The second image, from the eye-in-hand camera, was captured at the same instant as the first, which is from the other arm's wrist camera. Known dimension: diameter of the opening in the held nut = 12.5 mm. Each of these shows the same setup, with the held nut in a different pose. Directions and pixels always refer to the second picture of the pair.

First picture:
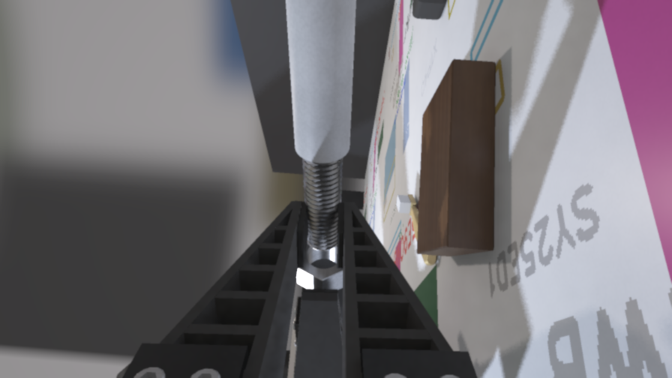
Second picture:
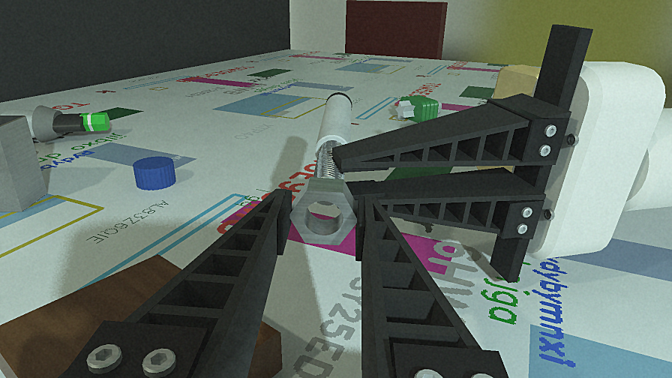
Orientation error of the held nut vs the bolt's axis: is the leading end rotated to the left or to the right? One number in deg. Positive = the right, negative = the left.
0
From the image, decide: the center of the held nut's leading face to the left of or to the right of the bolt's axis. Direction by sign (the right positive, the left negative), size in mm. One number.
0.1
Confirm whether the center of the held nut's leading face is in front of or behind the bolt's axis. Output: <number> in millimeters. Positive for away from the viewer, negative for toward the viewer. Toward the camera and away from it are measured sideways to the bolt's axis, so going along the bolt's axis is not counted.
0.1

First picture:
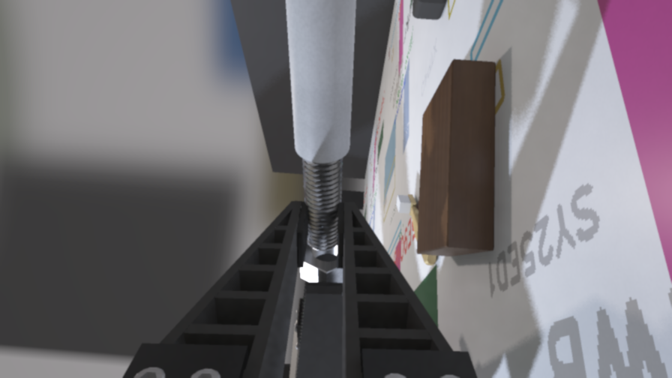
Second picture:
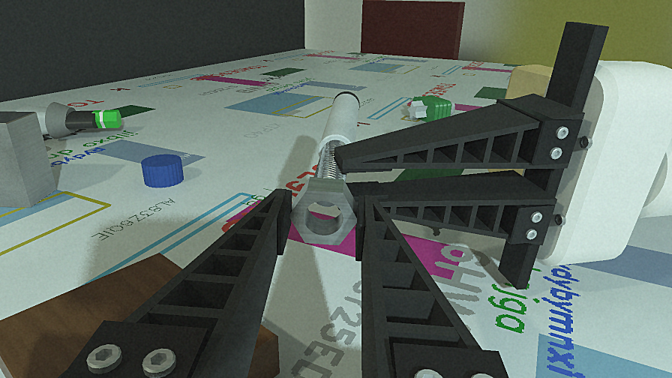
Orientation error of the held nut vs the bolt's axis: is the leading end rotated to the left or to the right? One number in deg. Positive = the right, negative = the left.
-2
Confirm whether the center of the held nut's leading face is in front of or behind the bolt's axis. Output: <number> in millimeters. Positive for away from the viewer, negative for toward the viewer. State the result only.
1.6

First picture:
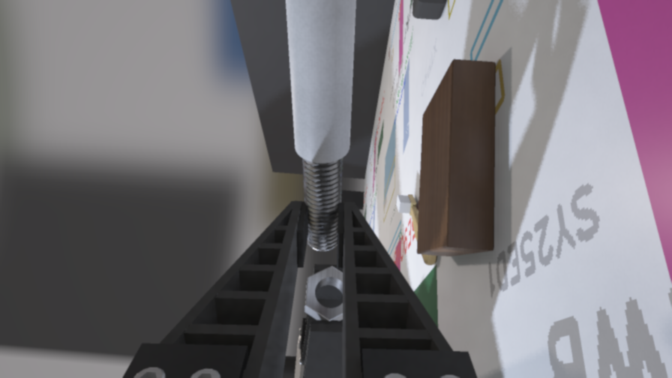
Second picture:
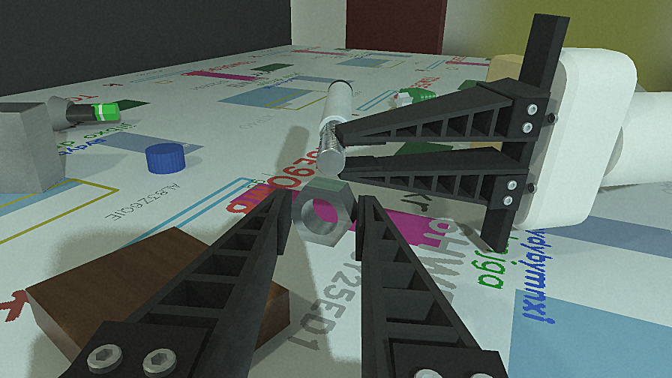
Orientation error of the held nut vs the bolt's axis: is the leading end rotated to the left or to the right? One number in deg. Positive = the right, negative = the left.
17
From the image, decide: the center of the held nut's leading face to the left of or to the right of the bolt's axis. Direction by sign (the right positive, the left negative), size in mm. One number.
1.8
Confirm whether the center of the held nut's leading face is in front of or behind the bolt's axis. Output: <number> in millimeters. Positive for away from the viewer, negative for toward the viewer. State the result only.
2.7
